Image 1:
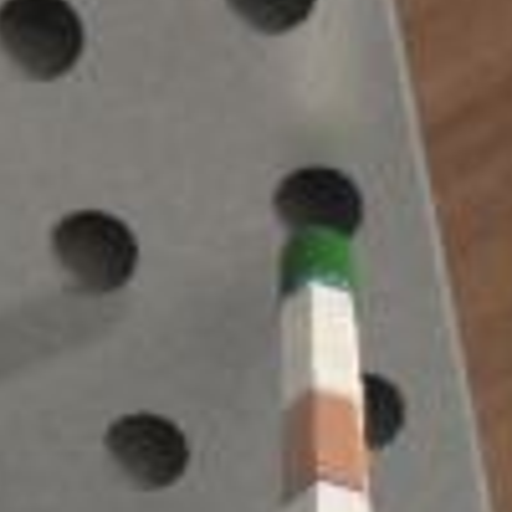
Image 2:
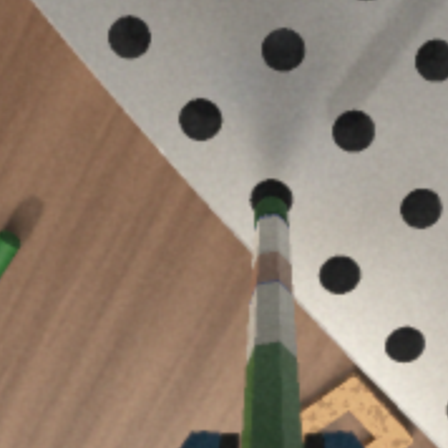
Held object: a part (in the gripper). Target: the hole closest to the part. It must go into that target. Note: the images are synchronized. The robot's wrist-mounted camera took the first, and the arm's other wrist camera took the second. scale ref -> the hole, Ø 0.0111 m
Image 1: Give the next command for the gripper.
It's lined up and straight, so slide it straight in.
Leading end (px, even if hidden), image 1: [316, 256]
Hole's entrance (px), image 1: [317, 209]
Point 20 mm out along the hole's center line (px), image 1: [319, 275]
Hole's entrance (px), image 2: [271, 199]
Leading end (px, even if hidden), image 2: [271, 211]
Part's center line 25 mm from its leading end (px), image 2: [271, 243]
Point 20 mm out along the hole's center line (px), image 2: [271, 221]
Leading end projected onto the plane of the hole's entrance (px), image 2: [271, 197]
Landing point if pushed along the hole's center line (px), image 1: [314, 213]
